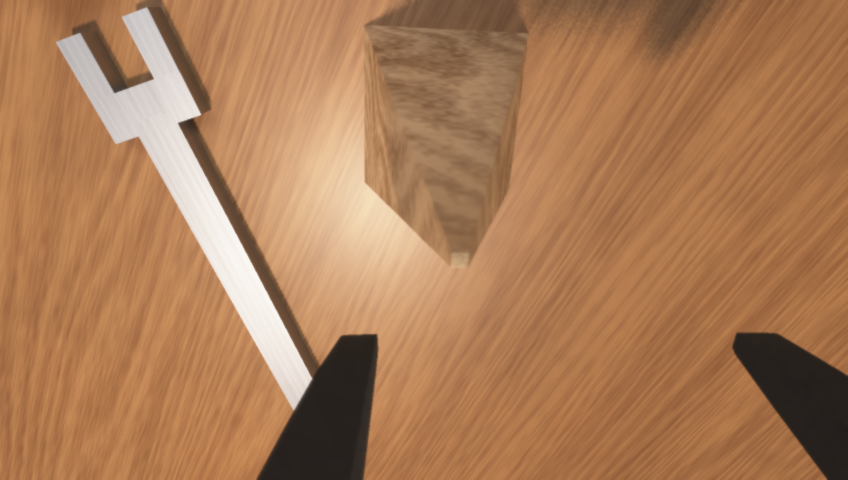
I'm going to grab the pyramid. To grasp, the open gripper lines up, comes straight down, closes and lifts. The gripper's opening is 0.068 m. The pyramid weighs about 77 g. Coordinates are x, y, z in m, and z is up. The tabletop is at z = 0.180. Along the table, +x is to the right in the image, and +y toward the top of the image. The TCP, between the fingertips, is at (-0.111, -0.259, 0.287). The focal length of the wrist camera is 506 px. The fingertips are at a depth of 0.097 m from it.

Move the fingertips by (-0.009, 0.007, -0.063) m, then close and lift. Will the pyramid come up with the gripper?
Yes

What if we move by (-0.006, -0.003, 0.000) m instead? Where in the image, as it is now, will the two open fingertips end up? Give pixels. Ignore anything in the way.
(349, 354) and (700, 353)

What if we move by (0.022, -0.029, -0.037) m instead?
(472, 345) and (714, 344)
